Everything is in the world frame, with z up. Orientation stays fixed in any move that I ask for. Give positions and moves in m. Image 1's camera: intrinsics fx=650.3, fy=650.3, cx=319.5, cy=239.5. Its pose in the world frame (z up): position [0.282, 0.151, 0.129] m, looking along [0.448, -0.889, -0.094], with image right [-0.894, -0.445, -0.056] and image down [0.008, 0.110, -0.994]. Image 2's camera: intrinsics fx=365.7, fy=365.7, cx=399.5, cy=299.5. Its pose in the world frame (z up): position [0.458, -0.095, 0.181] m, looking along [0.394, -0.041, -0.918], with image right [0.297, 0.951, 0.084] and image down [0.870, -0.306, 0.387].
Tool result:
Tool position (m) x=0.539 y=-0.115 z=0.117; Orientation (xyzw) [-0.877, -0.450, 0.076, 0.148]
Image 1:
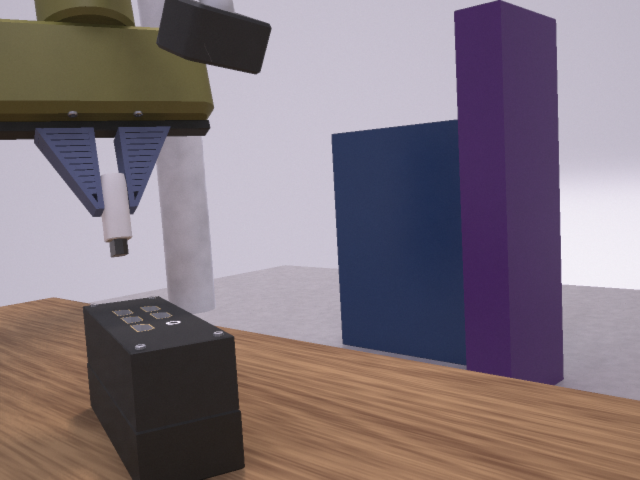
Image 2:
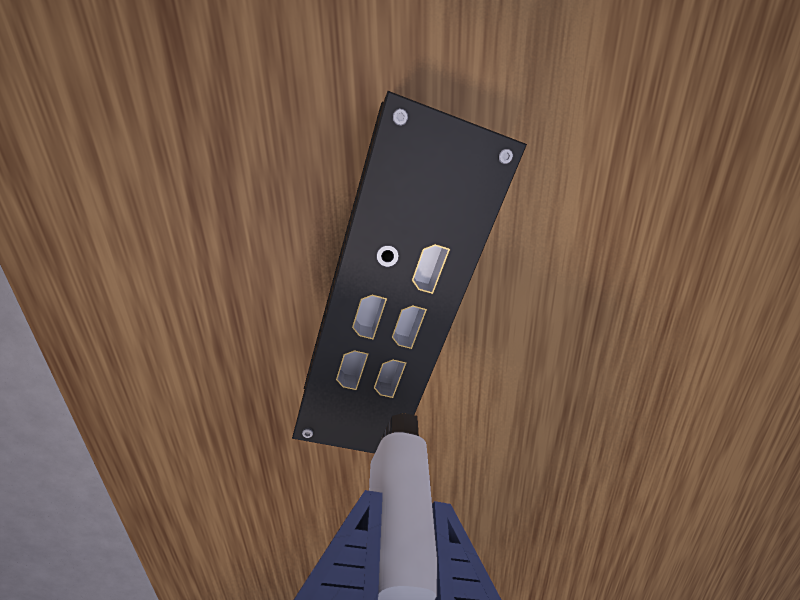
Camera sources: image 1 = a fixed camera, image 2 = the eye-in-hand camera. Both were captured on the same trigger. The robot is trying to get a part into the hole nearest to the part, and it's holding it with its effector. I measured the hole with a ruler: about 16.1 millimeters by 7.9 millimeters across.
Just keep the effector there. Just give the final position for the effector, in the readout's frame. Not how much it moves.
x=0.539 y=-0.115 z=0.117
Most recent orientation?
[-0.877, -0.450, 0.076, 0.148]
